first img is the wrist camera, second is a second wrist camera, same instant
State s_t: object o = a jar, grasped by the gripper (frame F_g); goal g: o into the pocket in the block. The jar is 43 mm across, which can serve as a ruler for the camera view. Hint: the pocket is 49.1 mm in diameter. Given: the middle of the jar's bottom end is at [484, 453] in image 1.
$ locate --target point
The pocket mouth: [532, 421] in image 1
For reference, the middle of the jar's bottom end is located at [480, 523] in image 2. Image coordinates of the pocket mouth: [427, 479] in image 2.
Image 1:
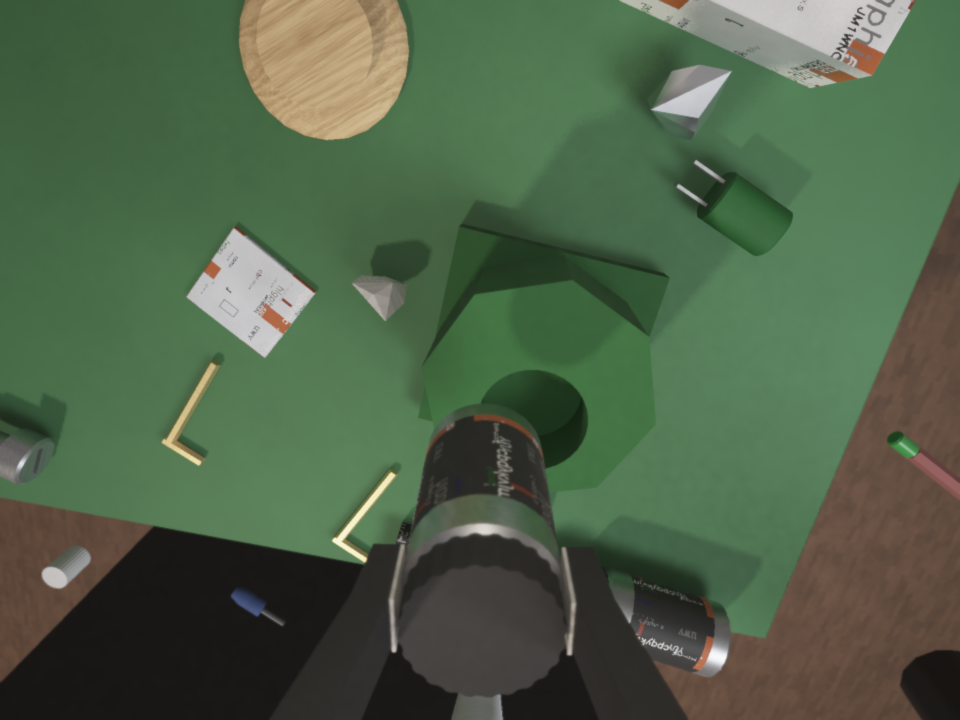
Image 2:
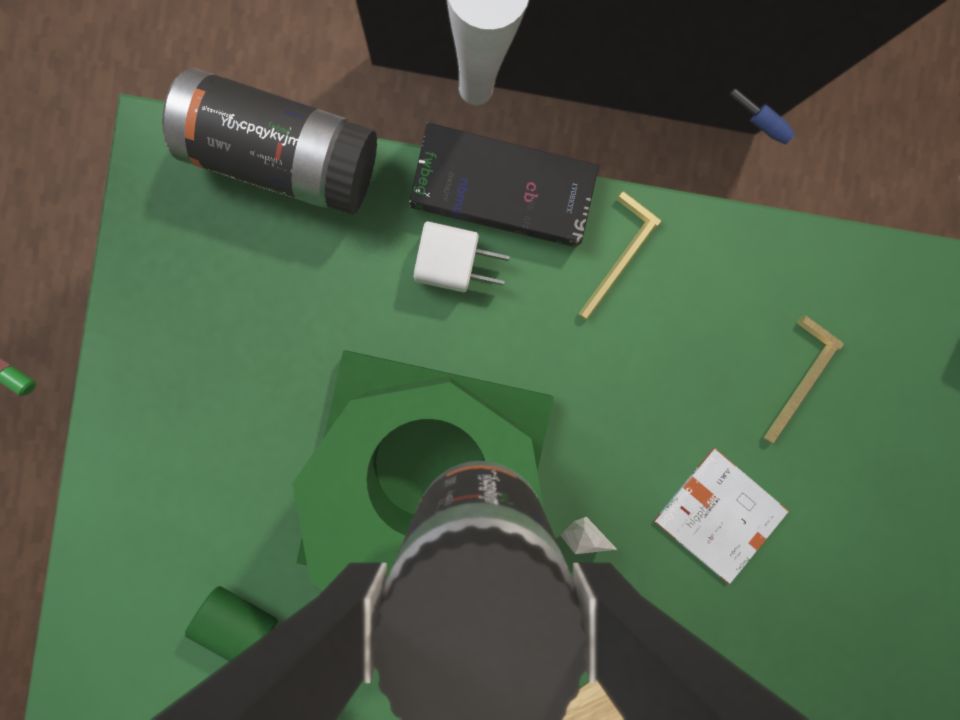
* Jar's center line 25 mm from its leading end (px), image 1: [483, 489]
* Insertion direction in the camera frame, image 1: [0.07, -0.34, 0.94]
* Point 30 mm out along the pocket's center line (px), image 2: [425, 497]
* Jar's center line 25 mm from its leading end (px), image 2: [480, 546]
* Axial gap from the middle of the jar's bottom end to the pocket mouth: 42.4 mm
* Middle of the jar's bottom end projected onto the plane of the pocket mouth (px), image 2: [473, 493]
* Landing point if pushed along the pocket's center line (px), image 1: [490, 406]
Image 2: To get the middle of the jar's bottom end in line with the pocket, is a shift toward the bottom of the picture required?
No
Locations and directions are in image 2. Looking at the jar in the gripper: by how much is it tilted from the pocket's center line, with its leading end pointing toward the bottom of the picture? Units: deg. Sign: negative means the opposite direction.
1
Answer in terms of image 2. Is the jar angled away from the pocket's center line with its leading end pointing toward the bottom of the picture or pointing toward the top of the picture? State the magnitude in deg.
1° down
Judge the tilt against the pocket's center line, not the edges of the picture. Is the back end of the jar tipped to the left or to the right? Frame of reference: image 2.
left
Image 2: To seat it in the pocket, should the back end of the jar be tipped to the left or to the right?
right
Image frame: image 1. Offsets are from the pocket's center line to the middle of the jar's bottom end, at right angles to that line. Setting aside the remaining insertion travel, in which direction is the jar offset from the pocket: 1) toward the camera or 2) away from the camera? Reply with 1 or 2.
1
